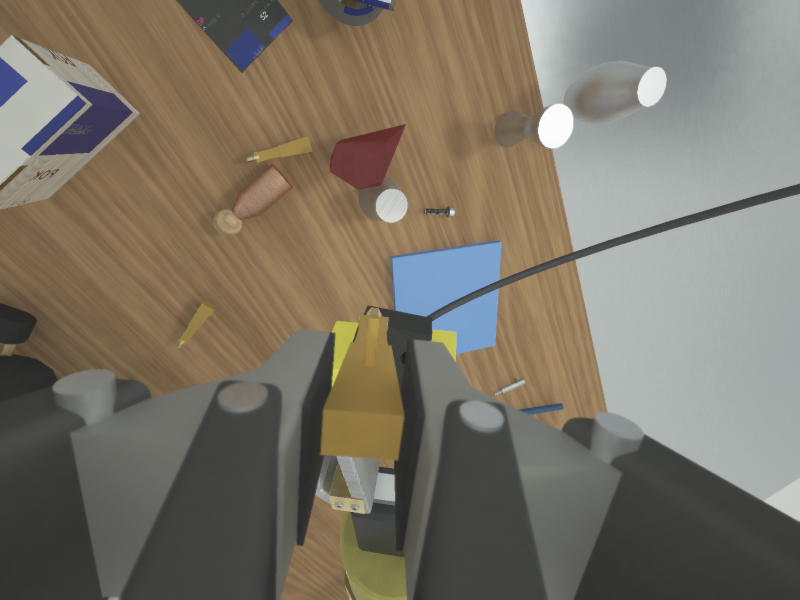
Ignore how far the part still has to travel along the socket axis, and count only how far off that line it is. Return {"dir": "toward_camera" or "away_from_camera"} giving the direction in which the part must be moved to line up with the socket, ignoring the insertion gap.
{"dir": "away_from_camera"}
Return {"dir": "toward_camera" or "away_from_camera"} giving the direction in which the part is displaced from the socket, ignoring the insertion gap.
{"dir": "toward_camera"}
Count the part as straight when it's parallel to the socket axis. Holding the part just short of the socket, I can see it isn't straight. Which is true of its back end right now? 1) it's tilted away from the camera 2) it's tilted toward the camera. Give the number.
2
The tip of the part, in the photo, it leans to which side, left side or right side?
left
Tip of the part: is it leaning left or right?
Left.
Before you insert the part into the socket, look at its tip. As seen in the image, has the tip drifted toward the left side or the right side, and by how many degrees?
The left side, 5.9 degrees
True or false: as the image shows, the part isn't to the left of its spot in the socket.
False
